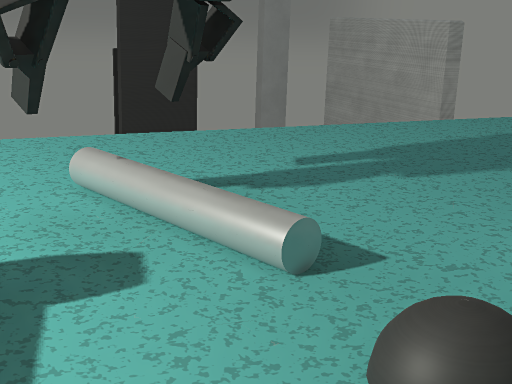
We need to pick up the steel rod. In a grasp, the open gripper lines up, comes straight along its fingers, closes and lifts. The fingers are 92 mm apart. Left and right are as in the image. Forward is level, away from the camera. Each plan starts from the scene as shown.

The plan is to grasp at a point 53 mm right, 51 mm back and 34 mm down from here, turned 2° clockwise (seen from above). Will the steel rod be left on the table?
Yes

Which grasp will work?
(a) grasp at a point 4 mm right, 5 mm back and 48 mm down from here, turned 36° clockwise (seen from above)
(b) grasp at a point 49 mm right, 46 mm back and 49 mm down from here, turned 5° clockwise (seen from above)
(b)

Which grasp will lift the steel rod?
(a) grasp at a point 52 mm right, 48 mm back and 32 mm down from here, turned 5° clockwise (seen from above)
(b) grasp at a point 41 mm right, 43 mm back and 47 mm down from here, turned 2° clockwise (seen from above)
(b)

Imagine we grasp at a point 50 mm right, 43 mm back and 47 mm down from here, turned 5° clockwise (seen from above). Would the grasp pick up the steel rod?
Yes.

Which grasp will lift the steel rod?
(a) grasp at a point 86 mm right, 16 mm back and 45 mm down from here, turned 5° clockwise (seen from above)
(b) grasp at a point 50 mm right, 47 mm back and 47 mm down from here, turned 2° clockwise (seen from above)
(b)
